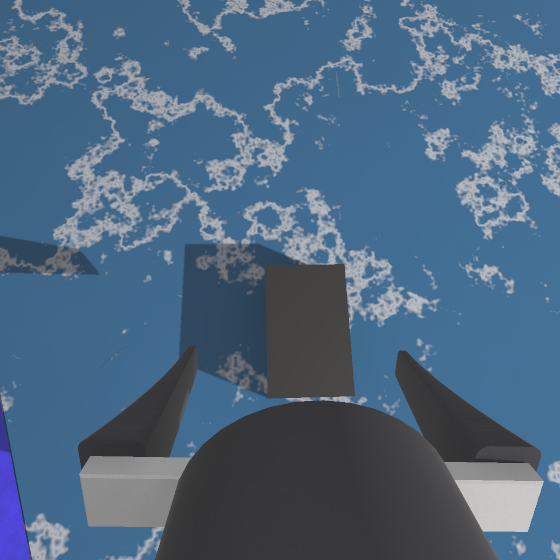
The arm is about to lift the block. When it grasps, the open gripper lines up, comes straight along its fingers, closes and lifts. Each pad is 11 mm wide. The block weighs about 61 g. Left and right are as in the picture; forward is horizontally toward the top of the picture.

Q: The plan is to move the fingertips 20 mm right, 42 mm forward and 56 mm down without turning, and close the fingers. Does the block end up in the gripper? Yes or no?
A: Yes

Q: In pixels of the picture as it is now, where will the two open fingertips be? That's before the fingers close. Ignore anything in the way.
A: (258, 289) and (393, 292)

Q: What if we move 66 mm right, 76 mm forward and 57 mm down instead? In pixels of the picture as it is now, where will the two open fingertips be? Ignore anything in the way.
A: (336, 234) and (463, 238)

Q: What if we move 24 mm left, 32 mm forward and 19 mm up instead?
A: (123, 260) and (338, 266)

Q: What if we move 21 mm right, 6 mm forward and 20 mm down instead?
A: (255, 349) and (427, 352)

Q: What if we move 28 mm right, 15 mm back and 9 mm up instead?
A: (270, 400) and (488, 405)

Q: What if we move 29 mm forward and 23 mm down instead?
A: (210, 298) and (374, 302)

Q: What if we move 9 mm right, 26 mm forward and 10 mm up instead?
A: (220, 283) and (421, 288)

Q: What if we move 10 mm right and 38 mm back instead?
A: (219, 470) and (435, 473)
